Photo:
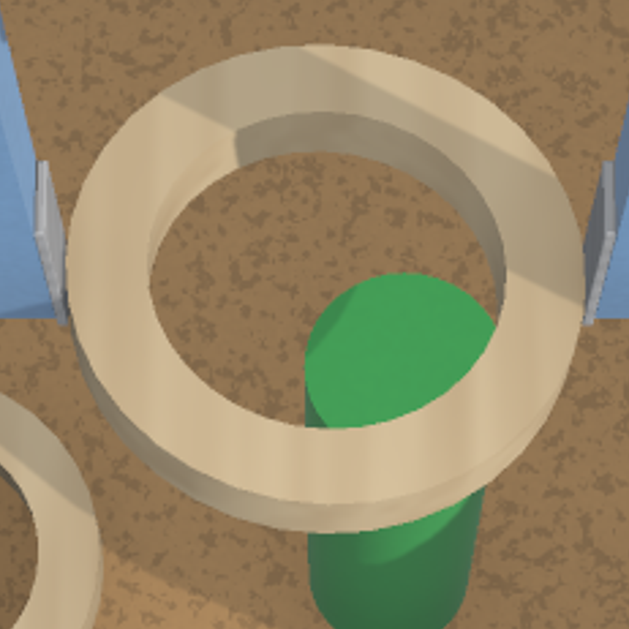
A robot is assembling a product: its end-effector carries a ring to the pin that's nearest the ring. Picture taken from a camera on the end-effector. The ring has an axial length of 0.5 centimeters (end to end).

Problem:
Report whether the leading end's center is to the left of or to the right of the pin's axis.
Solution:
left
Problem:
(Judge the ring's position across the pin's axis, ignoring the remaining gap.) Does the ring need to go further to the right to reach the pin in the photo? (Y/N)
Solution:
Y
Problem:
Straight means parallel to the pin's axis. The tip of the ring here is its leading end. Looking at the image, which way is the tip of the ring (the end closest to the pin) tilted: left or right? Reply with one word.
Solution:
left
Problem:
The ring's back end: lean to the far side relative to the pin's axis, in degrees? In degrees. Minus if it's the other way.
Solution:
+5
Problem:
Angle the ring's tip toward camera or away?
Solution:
away
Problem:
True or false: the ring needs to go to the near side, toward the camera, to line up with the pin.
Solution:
True
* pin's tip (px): (405, 365)
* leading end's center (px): (323, 303)
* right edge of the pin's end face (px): (505, 369)
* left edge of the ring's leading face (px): (69, 286)
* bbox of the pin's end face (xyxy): [305, 273, 505, 459]
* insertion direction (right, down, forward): [0.00, 0.24, 0.97]
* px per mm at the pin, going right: 14.0
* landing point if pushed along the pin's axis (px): (323, 351)
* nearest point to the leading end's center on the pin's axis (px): (408, 318)
